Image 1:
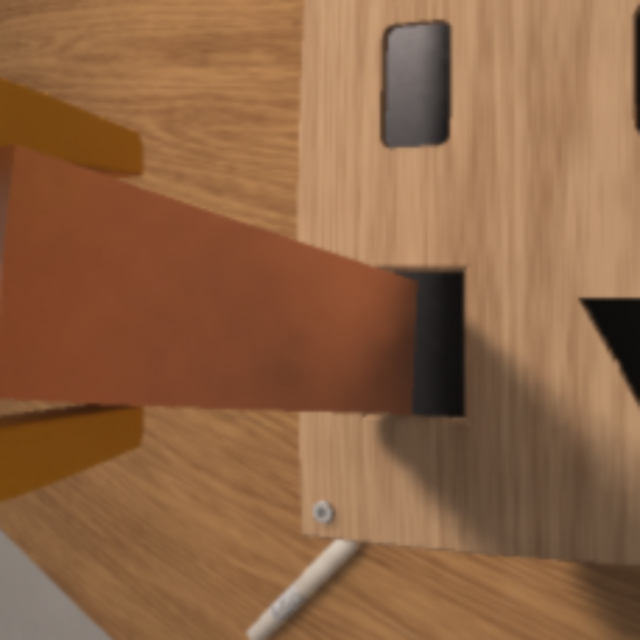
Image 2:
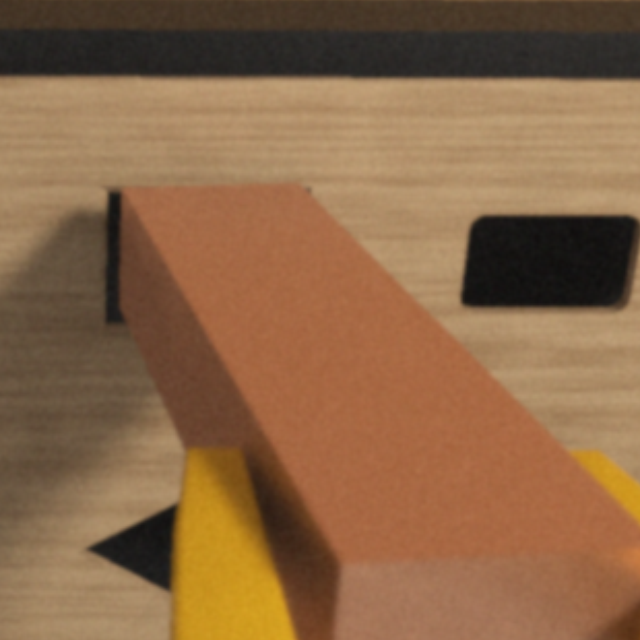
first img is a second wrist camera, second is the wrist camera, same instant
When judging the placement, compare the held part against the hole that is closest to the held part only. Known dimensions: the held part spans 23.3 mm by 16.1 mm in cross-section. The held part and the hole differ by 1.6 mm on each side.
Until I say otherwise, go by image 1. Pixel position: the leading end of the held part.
[372, 346]

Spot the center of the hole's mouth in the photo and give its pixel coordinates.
[413, 344]

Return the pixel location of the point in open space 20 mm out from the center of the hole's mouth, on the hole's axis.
[364, 350]

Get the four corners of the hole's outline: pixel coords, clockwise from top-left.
[365, 271], [463, 271], [463, 419], [366, 414]

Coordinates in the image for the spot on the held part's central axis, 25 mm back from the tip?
[304, 335]

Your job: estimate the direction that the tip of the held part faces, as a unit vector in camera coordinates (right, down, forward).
[0.26, 0.12, 0.96]

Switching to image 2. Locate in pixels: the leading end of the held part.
[208, 245]

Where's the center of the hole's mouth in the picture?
[202, 263]

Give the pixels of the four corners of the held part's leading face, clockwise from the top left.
[122, 187], [298, 182], [289, 300], [119, 306]

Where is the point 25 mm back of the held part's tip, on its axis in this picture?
[252, 309]

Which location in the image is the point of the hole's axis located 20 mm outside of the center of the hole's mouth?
[215, 311]

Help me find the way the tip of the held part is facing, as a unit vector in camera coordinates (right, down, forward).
[-0.12, -0.44, 0.89]

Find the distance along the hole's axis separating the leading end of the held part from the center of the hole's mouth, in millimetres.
7.3

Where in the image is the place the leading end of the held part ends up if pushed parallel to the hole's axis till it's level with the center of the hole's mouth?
[203, 229]

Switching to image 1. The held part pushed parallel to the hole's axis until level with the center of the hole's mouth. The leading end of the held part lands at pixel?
[390, 344]

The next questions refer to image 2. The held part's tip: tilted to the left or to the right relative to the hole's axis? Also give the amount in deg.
6 degrees left

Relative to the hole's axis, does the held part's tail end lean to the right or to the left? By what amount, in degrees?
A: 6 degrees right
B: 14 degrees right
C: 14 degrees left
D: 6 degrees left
A

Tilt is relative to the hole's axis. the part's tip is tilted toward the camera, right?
yes

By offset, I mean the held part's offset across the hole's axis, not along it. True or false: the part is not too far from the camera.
True

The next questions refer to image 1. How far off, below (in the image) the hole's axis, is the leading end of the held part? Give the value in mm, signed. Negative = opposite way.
-0.5

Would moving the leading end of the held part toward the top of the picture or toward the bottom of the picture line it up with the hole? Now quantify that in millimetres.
0.5 mm down
